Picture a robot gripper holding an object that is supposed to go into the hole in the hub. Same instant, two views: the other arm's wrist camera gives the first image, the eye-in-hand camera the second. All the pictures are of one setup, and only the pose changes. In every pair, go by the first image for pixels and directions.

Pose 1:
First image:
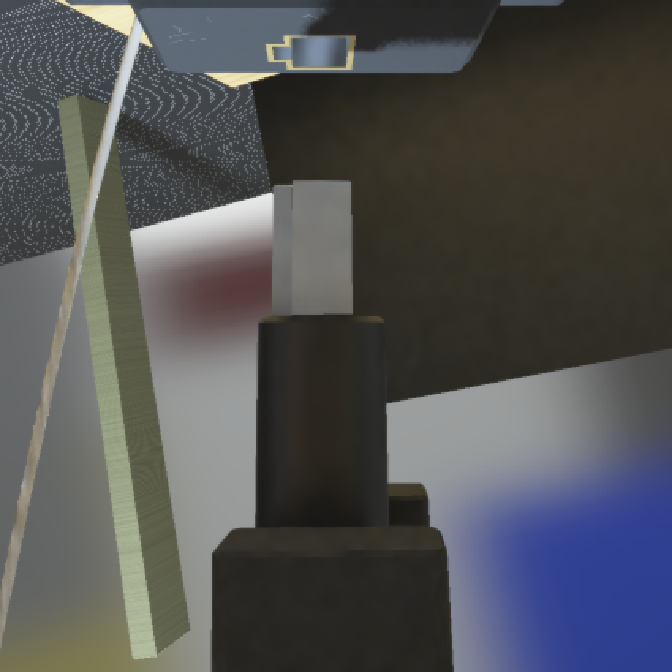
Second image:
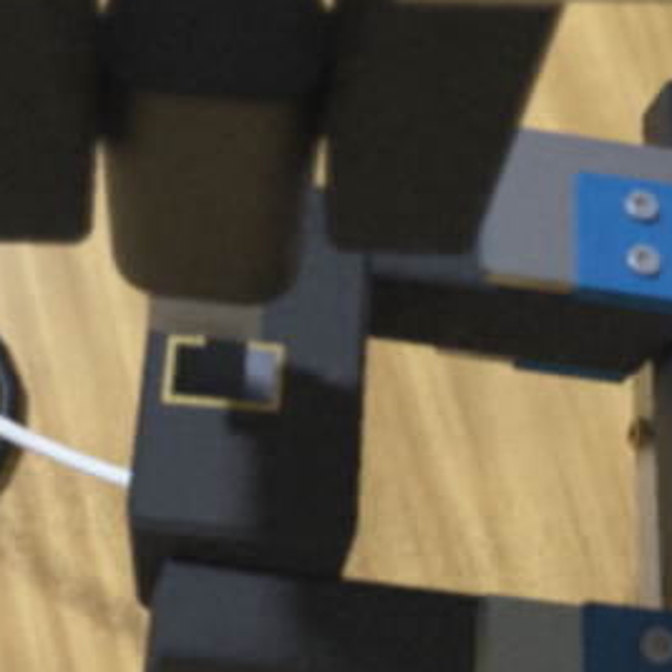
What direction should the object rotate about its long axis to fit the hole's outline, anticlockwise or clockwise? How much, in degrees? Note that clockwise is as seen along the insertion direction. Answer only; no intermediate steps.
anticlockwise, 2 degrees
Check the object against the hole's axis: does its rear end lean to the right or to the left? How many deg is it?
0 degrees
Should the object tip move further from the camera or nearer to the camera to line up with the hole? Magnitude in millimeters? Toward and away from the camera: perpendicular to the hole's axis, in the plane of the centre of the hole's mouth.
nearer, 2.1 mm
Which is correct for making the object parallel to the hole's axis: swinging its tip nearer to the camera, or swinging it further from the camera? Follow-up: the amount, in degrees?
0 degrees
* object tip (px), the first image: (319, 188)
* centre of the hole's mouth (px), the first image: (319, 52)

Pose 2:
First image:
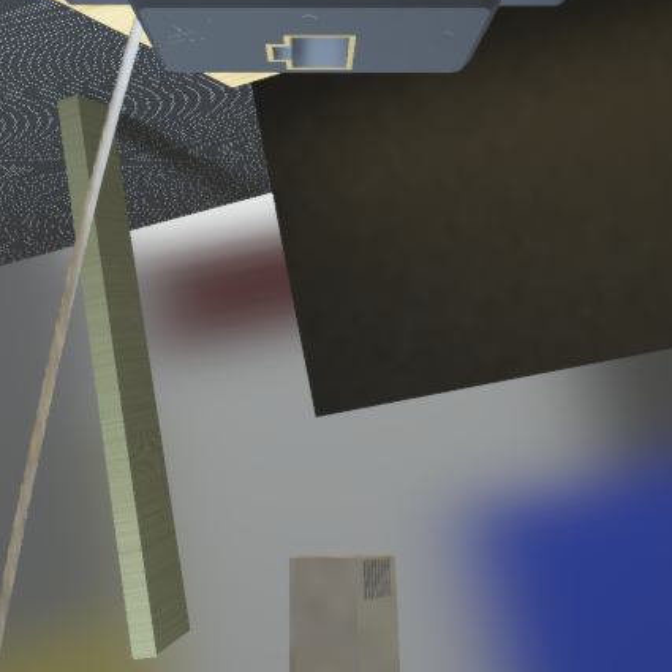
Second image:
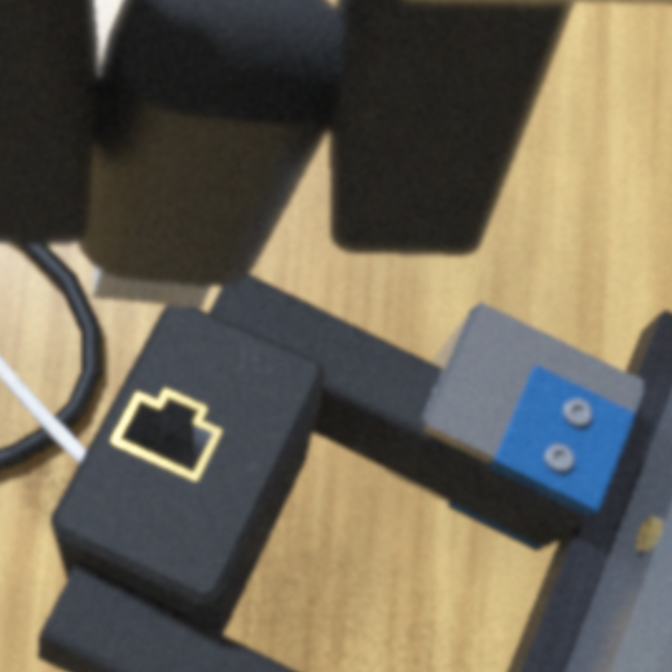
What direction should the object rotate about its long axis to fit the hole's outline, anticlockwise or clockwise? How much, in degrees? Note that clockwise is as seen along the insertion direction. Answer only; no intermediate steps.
clockwise, 24 degrees
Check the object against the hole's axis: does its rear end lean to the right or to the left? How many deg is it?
right, 1 degree
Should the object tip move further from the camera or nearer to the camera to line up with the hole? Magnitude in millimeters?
0.0 mm
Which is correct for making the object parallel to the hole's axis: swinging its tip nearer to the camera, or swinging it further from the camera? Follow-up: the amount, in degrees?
nearer, 10 degrees
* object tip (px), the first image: (347, 554)
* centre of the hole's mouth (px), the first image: (319, 52)

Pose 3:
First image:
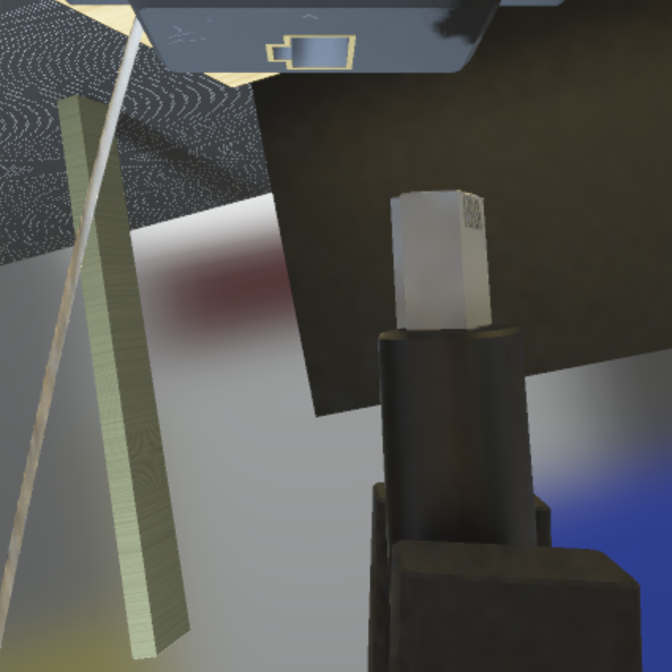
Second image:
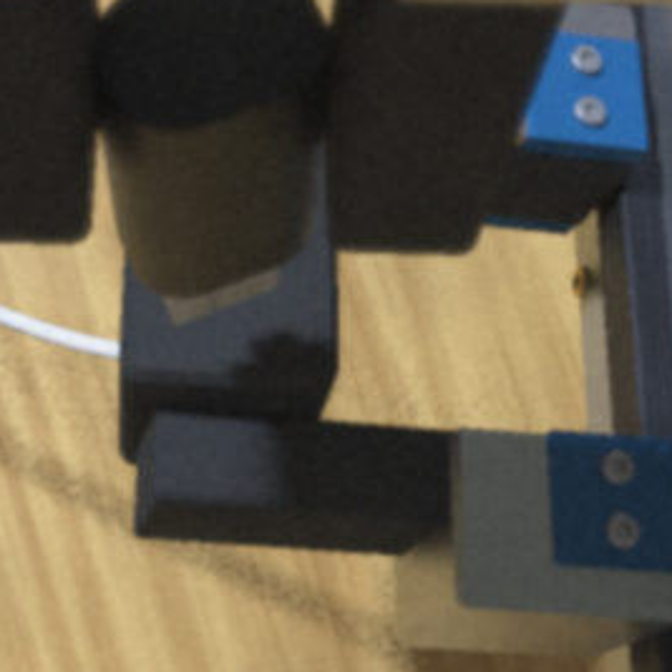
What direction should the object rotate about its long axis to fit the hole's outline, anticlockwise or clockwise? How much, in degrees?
clockwise, 23 degrees
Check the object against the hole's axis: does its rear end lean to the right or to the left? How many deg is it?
right, 2 degrees
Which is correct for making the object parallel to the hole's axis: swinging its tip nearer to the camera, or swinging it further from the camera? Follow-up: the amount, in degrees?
further, 4 degrees
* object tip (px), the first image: (442, 195)
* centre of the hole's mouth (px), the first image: (319, 52)
